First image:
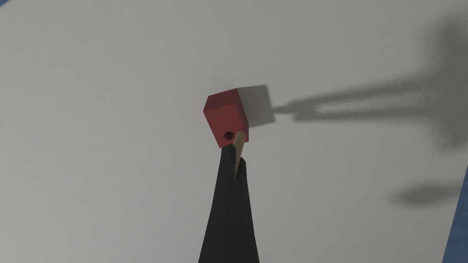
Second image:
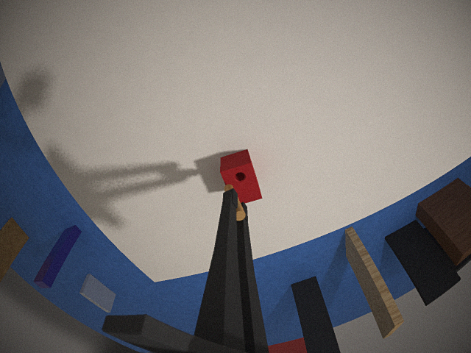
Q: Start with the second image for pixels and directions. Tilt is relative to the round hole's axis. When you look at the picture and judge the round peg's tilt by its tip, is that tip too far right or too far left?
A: The tip is too far left.
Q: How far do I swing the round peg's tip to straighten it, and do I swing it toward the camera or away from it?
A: 6°, toward the camera
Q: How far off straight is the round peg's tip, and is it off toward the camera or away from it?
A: 6°, away from the camera
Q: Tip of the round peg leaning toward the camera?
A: No
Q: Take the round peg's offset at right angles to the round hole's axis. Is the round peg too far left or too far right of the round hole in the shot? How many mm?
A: Left, 11.2 mm
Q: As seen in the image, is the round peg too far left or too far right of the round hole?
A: Too far left
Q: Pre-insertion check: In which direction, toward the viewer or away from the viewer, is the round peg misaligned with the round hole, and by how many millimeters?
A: Away from the viewer, 6.5 mm
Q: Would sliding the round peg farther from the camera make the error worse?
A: Yes
